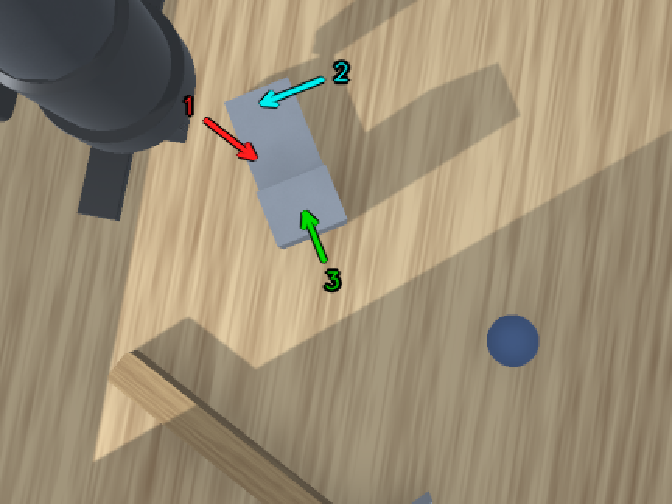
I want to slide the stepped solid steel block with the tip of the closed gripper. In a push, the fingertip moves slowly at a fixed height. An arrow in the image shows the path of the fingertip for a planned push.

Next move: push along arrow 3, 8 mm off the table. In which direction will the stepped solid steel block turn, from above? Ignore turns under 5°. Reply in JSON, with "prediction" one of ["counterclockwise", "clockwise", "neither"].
{"prediction": "neither"}

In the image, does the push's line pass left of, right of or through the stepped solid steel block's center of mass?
Through it

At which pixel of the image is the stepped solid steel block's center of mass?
(293, 184)

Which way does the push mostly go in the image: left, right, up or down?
up
